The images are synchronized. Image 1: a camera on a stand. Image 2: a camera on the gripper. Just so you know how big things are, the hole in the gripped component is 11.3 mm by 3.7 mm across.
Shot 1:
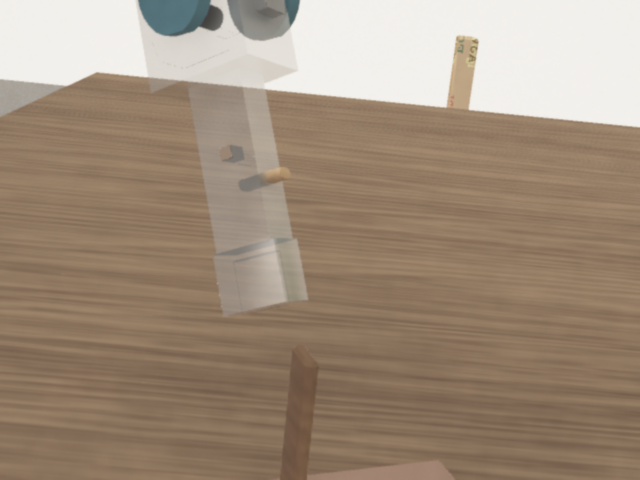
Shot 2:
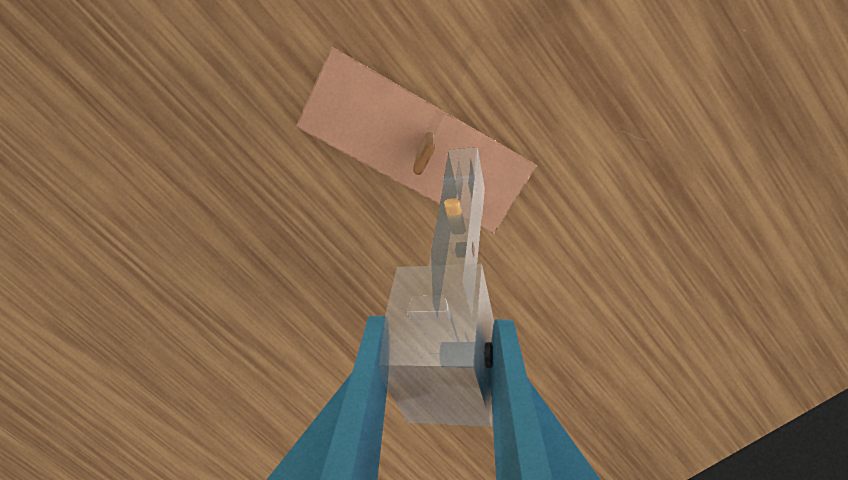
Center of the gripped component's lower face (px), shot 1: (265, 309)
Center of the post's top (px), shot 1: (305, 353)
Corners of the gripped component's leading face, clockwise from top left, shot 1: (222, 317), (286, 302), (309, 301), (246, 315)
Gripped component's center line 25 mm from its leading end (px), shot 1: (245, 192)
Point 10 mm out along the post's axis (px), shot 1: (310, 311)
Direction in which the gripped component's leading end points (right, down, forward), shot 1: [0.18, 0.98, -0.12]
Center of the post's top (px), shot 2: (423, 160)
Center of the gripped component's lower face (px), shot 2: (467, 169)
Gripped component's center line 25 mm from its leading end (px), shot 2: (459, 227)
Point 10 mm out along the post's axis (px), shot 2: (423, 165)
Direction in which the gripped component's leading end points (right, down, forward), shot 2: [0.14, -0.73, 0.67]
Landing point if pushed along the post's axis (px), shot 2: (464, 162)
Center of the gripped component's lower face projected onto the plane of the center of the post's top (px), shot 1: (260, 368)

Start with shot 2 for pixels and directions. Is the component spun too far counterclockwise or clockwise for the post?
Counterclockwise

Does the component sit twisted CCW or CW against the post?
It sits twisted 40° CCW.

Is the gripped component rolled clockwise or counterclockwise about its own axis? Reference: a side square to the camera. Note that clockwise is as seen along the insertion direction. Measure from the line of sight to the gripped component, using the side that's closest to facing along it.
Counterclockwise

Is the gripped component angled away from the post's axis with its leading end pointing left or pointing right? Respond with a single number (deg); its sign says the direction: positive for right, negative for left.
8

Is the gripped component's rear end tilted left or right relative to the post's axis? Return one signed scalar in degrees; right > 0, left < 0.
-8

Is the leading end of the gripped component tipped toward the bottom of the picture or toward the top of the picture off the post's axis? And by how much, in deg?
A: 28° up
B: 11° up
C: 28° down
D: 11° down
A

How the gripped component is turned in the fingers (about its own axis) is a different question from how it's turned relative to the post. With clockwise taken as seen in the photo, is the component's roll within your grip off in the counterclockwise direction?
Yes

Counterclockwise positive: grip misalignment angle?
+12°

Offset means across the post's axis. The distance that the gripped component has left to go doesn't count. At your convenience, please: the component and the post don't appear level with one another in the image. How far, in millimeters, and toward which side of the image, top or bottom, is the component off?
Toward the bottom, 1 mm

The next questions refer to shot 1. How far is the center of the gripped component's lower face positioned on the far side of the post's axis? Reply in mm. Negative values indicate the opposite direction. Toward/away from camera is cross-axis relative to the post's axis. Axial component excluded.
-10

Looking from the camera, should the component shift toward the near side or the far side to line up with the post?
Far side

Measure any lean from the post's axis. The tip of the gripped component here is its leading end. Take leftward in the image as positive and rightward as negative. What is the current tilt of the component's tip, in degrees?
-16°

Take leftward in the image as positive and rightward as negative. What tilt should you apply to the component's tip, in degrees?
16°

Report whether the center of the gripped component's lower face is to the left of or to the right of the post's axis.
Left

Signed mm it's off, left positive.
9 mm
